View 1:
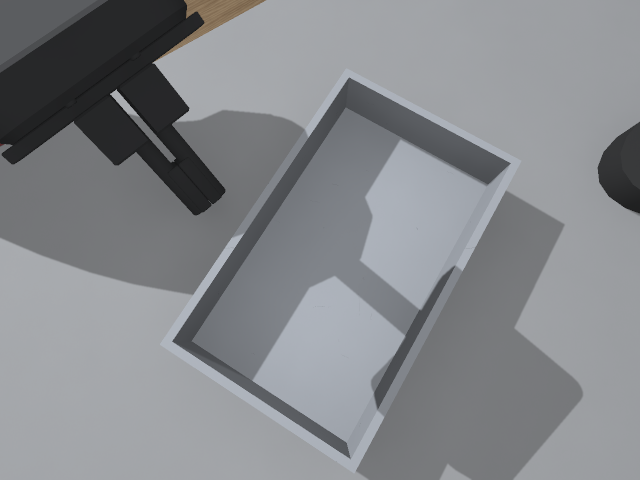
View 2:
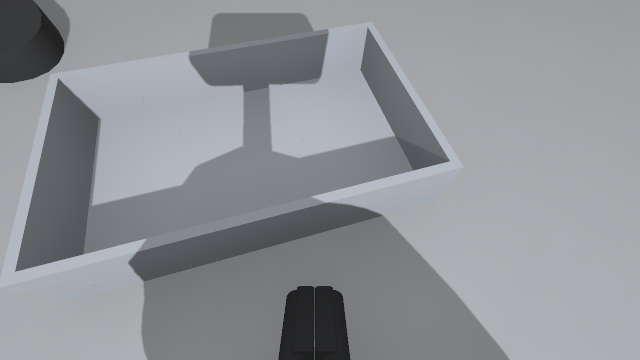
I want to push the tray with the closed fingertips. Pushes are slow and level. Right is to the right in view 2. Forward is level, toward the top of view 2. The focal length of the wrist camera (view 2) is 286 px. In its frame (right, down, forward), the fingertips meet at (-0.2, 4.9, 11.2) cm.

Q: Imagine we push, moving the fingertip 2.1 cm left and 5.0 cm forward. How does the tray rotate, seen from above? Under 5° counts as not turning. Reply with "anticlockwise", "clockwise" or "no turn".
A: no turn
